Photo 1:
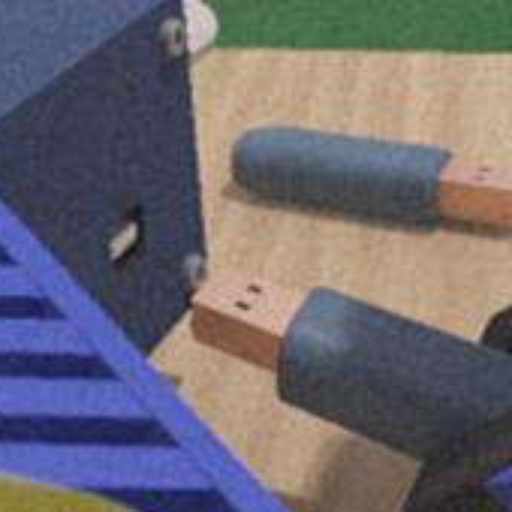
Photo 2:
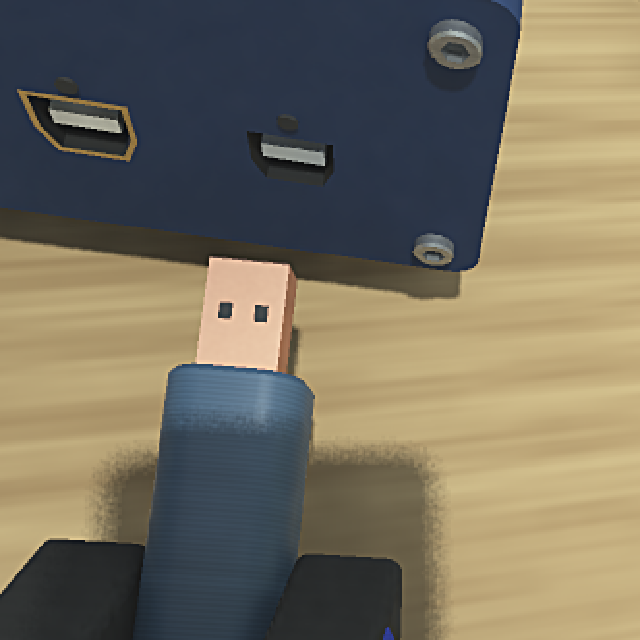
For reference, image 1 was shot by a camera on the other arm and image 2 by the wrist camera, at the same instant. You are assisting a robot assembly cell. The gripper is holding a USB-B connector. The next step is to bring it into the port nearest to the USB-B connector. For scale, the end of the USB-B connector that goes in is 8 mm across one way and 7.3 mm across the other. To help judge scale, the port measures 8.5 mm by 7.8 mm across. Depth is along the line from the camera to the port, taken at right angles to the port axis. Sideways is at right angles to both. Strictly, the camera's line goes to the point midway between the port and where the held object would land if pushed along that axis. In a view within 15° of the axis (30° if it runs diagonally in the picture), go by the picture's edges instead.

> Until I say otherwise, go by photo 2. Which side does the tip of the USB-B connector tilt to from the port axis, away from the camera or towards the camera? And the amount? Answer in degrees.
10° towards
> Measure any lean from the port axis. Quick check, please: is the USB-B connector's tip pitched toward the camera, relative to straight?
Yes
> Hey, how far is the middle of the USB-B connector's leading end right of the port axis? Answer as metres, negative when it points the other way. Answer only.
-0.0016
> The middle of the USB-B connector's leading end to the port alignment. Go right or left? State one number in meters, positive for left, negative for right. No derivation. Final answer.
-0.0016
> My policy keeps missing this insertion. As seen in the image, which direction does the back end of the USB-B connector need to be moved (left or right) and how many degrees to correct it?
Left, 2 degrees
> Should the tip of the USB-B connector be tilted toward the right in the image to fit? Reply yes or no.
yes
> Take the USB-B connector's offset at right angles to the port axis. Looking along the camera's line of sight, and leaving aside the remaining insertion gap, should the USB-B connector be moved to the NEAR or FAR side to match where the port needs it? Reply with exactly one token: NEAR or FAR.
NEAR
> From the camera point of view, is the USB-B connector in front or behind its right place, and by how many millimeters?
Behind, 5.3 mm
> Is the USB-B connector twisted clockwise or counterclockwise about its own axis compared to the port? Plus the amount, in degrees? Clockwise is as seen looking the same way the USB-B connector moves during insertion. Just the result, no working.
6° counterclockwise
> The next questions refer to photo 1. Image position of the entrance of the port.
(129, 241)
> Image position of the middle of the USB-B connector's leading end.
(203, 303)
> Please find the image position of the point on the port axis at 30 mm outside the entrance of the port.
(359, 291)
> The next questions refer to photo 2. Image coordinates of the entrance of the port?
(292, 160)
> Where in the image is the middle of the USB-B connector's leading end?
(257, 271)
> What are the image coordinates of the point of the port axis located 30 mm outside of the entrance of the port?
(250, 419)
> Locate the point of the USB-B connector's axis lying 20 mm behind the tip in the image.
(235, 454)
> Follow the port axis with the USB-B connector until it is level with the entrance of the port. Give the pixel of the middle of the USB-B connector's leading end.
(272, 184)
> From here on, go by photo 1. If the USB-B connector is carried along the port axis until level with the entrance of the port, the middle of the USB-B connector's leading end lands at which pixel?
(123, 285)
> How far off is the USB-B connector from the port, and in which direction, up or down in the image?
5.5 mm down
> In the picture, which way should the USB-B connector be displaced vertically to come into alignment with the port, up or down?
Up
